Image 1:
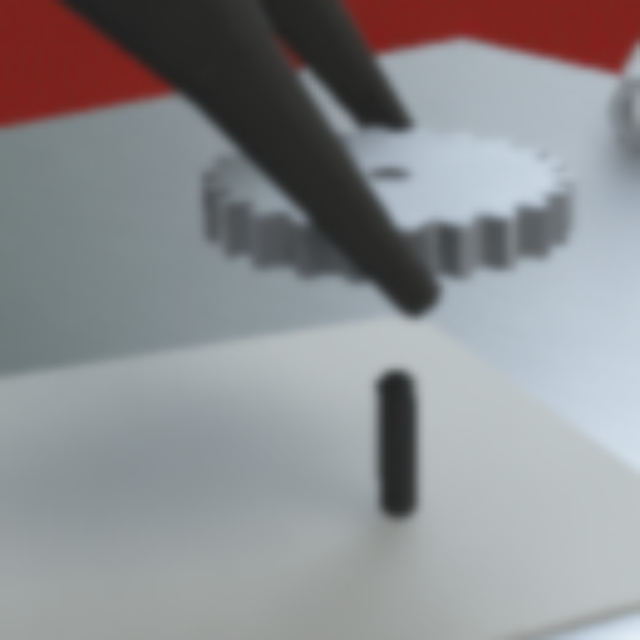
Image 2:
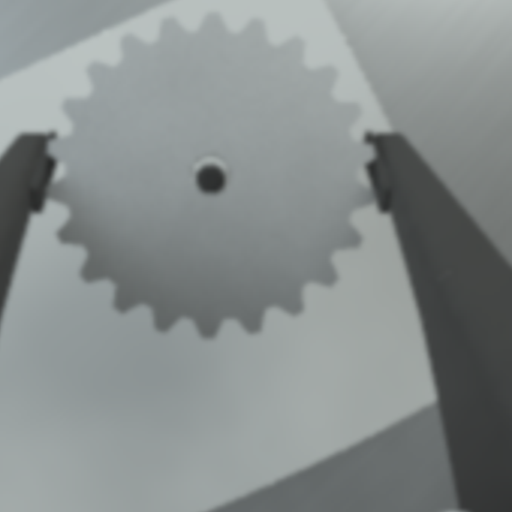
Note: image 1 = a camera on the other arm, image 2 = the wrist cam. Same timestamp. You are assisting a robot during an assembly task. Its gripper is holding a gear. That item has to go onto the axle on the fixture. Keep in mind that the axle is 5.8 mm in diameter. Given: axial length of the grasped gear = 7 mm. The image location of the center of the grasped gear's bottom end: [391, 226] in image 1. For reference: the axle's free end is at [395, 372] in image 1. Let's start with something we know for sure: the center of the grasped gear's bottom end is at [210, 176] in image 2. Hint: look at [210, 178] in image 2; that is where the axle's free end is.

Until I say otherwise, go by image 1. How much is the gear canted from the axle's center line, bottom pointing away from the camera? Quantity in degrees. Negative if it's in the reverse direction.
0.0
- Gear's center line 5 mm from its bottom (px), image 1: [390, 191]
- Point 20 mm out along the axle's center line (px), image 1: [392, 237]
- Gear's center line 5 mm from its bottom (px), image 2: [210, 175]
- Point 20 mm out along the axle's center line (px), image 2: [210, 175]
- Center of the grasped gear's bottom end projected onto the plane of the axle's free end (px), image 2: [210, 179]
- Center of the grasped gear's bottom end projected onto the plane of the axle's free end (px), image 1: [395, 372]
